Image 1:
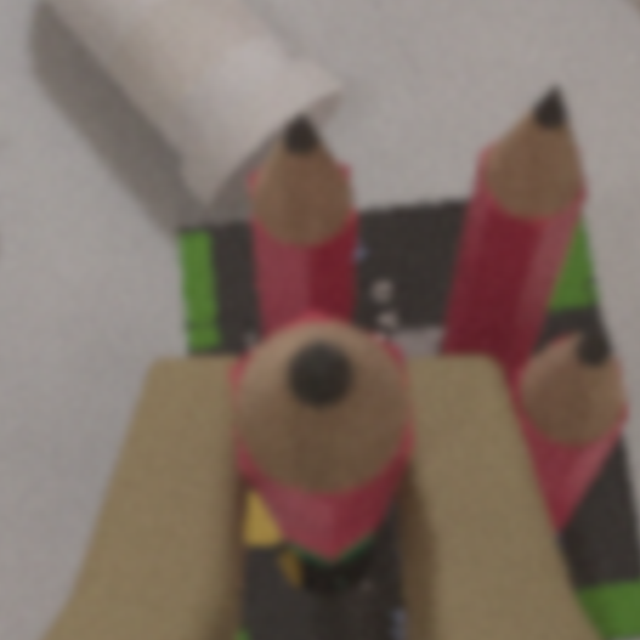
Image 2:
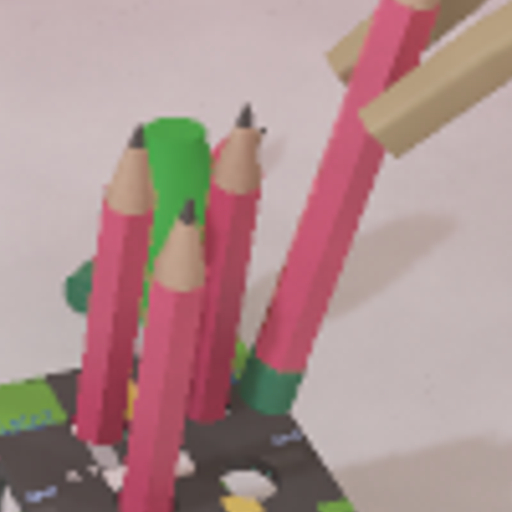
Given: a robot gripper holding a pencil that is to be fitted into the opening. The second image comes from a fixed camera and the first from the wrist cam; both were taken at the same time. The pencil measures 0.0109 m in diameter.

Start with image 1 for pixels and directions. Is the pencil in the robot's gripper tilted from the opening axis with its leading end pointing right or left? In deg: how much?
0°
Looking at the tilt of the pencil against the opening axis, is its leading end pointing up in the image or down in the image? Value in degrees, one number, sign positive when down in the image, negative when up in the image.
-9
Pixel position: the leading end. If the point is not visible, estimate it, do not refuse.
(326, 512)
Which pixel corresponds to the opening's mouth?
(326, 549)
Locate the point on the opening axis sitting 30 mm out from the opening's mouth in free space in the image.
(327, 490)
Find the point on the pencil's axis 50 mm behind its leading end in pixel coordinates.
(324, 472)
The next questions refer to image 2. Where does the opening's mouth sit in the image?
(250, 477)
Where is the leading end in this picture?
(264, 398)
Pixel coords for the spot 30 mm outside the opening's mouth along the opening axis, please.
(270, 357)
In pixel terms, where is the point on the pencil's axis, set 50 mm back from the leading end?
(342, 184)
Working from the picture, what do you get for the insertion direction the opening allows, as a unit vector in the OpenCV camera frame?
[-0.09, 0.85, 0.52]
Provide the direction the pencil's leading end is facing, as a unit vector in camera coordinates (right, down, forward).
[-0.25, 0.84, 0.48]
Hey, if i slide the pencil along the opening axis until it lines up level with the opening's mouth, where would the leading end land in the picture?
(250, 478)
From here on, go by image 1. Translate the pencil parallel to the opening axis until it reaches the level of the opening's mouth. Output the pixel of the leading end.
(326, 549)
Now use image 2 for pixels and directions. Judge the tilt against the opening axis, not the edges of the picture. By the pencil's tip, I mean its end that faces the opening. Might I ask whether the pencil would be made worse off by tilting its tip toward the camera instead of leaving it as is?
Yes
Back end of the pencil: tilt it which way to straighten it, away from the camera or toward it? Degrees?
Toward the camera, 4°
